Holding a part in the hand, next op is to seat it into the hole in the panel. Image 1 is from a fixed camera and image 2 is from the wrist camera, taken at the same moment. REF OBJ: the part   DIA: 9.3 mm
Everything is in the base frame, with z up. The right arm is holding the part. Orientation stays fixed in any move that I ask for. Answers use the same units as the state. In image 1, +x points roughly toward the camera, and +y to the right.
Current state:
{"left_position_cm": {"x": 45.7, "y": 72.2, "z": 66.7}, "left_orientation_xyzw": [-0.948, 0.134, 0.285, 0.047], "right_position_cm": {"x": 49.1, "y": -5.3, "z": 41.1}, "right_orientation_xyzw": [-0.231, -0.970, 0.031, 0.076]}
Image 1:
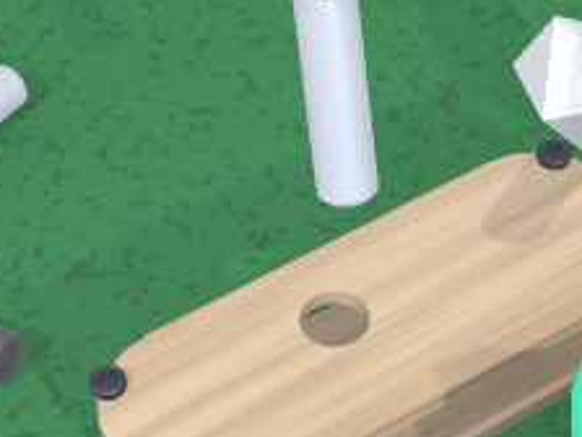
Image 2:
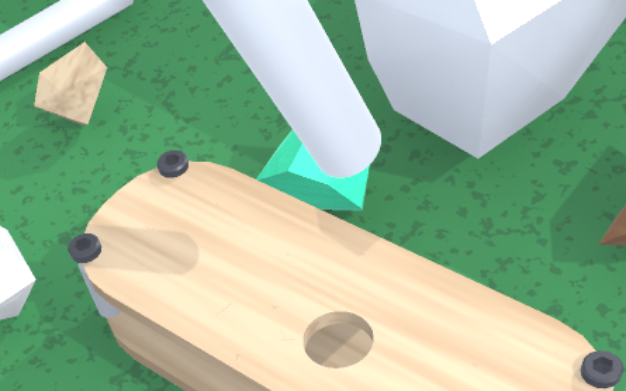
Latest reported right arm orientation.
[-0.231, -0.970, 0.031, 0.076]
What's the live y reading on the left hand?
72.2
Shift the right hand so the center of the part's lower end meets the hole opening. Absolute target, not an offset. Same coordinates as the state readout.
{"x": 48.5, "y": -5.5, "z": 37.4}
